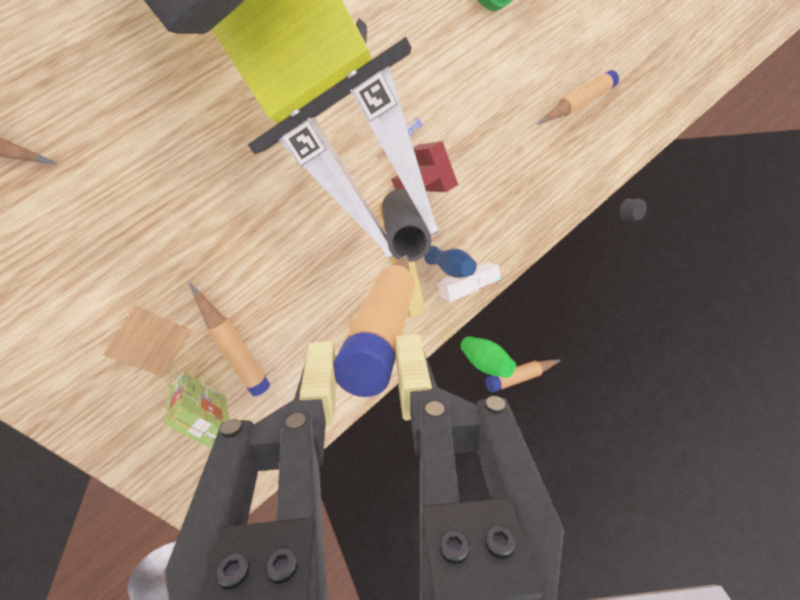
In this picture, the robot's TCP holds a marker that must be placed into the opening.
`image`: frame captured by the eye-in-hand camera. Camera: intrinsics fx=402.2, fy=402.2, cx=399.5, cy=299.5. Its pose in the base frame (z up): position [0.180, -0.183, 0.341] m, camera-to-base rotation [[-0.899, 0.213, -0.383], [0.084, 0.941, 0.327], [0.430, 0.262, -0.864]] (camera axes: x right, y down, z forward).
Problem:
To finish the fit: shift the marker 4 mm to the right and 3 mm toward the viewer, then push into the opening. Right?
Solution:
No. Tilt the marker's tail end 11° to the right and 9° away from the viewer, pivoting on its leading end. Then make that move, and slide it straight in.

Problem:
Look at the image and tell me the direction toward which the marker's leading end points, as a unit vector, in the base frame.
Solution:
[-0.55, -0.08, -0.83]

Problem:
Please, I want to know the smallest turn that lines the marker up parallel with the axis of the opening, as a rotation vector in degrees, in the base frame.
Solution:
[-5, -12, 5]

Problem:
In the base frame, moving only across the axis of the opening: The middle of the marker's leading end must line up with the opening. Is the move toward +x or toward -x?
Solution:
-x

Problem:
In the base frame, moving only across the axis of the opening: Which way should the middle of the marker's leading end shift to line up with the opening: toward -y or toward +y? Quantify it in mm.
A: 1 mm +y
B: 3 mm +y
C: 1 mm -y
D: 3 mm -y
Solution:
D

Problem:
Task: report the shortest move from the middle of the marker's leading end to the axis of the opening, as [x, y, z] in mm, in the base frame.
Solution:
[-3.1, -3.4, 2.0]

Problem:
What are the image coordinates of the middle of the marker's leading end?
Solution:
x=405, y=257

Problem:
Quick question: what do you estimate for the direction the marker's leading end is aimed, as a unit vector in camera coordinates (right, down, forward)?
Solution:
[0.14, -0.41, 0.90]

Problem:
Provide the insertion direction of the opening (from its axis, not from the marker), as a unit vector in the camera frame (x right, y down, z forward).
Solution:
[-0.09, -0.51, 0.86]

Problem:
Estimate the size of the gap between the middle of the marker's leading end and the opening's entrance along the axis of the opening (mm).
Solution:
11 mm

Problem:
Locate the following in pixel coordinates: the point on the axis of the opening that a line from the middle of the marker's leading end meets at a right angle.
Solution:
x=412, y=250

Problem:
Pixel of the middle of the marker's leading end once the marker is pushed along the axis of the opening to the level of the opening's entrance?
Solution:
x=403, y=248
